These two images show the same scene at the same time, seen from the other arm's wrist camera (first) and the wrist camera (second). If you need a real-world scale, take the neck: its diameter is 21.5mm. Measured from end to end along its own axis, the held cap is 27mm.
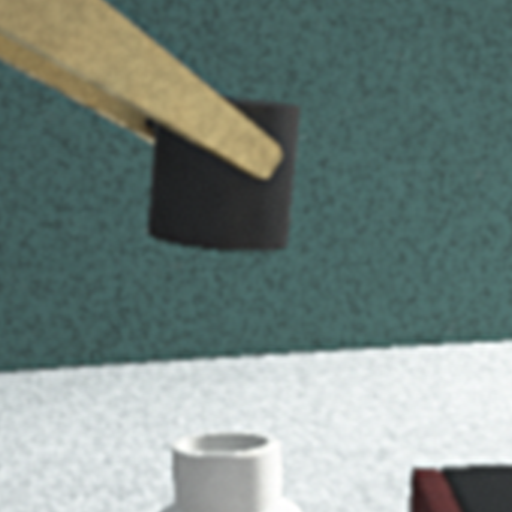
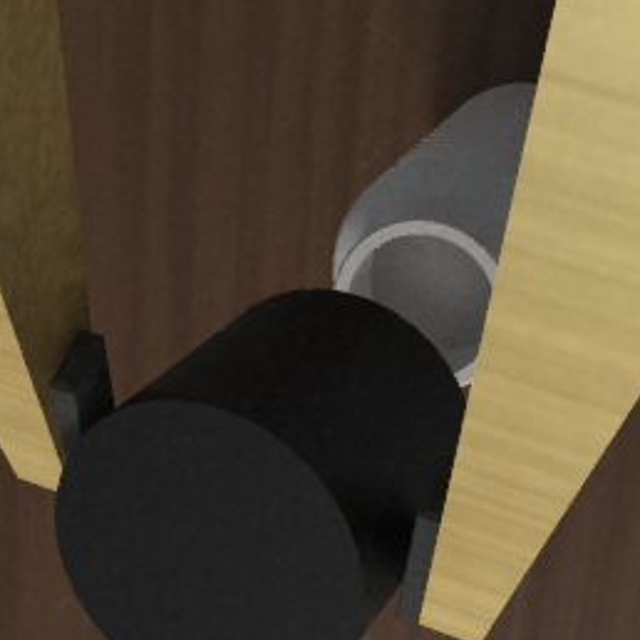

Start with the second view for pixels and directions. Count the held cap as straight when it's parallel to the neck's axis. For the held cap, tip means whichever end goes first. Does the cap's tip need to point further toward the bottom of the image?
Yes
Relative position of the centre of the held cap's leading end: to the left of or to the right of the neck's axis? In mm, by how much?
0 mm
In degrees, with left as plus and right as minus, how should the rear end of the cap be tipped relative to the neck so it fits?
-8°
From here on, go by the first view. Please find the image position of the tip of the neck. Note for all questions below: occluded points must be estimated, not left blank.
(224, 442)
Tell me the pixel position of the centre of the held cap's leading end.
(217, 239)
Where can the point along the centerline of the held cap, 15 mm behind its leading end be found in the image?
(223, 161)
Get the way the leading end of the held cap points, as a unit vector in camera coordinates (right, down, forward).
[-0.08, 0.94, 0.33]
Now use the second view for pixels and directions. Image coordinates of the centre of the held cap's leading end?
(334, 427)
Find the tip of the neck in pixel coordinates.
(420, 308)
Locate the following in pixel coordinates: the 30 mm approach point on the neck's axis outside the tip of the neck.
(358, 391)
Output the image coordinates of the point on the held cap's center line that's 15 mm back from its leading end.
(266, 496)
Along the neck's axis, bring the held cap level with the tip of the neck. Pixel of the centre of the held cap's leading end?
(422, 308)
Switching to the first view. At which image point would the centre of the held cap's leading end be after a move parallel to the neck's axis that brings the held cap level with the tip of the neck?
(224, 442)
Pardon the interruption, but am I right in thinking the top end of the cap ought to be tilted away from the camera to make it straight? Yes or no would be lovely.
Yes
